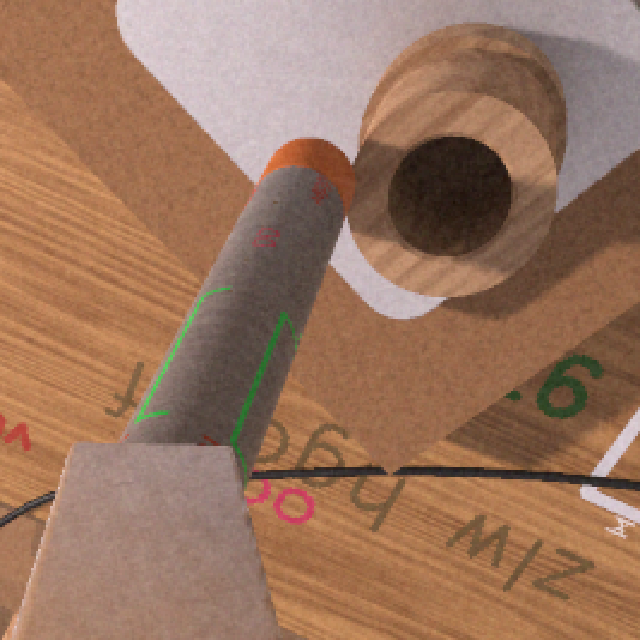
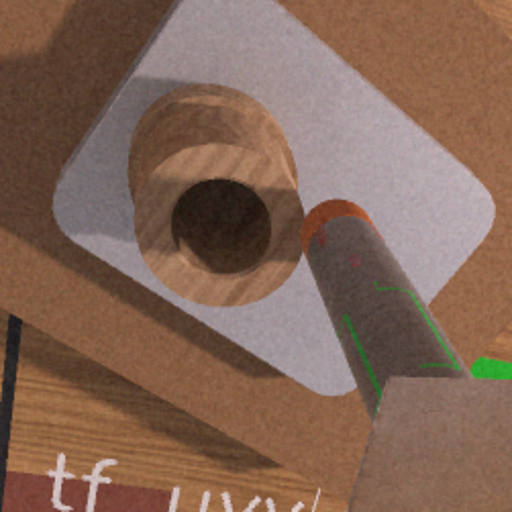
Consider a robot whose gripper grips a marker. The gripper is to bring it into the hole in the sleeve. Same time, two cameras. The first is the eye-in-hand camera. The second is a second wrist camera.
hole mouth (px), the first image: (448, 199)
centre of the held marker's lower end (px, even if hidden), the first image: (310, 181)
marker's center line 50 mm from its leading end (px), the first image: (251, 311)
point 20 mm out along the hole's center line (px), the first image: (440, 239)
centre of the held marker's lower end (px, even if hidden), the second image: (336, 235)
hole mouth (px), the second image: (222, 229)
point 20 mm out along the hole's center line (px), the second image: (227, 264)
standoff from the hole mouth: 3.5 mm
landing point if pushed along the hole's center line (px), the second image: (334, 229)
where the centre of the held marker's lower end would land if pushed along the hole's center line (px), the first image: (313, 175)
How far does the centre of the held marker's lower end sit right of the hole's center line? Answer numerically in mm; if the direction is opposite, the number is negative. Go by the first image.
-24.1
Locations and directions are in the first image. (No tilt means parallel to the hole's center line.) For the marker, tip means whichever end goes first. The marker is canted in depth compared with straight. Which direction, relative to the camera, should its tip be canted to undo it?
Away from the camera
